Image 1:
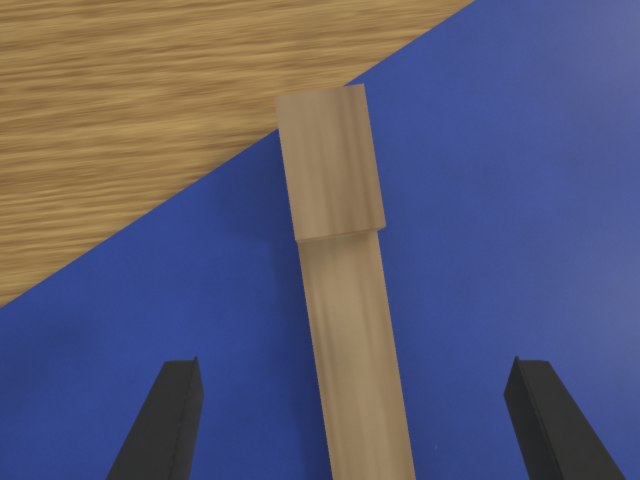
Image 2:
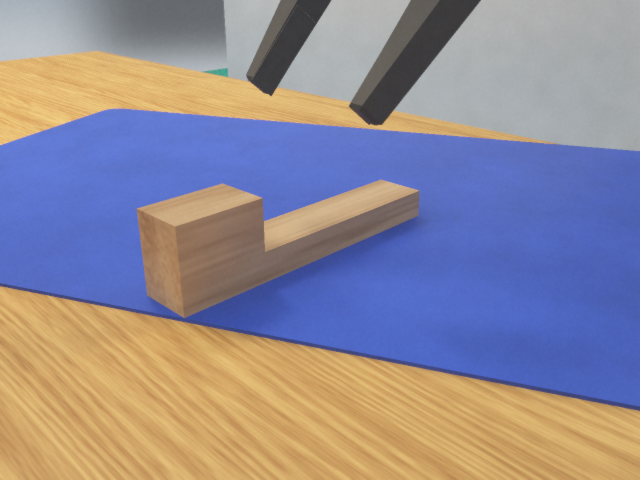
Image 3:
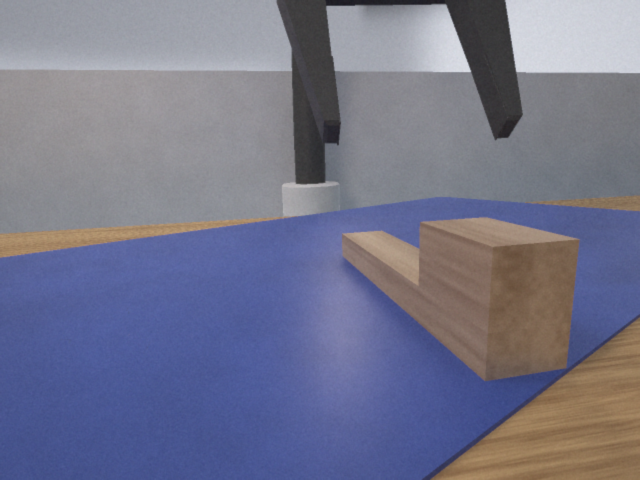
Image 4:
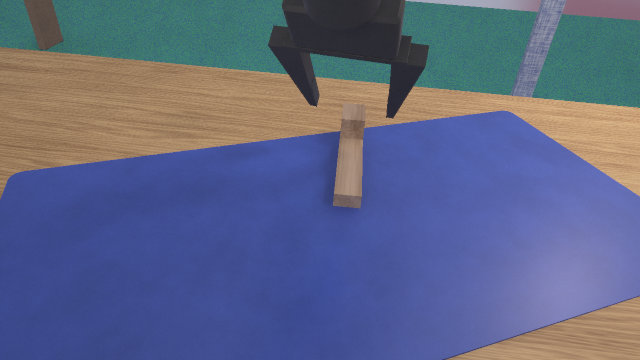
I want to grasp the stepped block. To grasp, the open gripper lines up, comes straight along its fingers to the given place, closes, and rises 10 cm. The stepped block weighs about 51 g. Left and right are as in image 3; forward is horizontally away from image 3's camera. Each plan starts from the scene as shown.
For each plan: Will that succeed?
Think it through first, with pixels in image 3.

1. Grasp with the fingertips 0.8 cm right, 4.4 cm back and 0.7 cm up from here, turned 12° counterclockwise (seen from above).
Open fingertips: (378, 100) and (569, 100)
Their height above the table: 7.9 cm
Way in: clear.
Between the pads: nothing. They close 4.7 cm short of it.
Answer: No

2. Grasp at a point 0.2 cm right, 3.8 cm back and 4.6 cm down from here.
Open fingertips: (354, 261) and (545, 252)
Their height above the table: 2.6 cm
Way in: clear.
The fingers overlap it by 1.4 cm from their tips.
Width at the pads: 2.7 cm
Once gripped, the pads press on it head-on.
Weight: about 51 g
Center of mass: (431, 273)
The pads can hold that.
Answer: Yes

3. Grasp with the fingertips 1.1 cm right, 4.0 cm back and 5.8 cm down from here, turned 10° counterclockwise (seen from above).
Open fingertips: (385, 299) and (558, 279)
Their height above the table: 1.4 cm
Way in: clear.
The fingers overlap it by 2.0 cm from their tips.
Width at the pads: 2.6 cm
Once gripped, the pads press on it head-on.
Weight: about 51 g
Center of mass: (431, 273)
The pads can hold that.
Answer: Yes
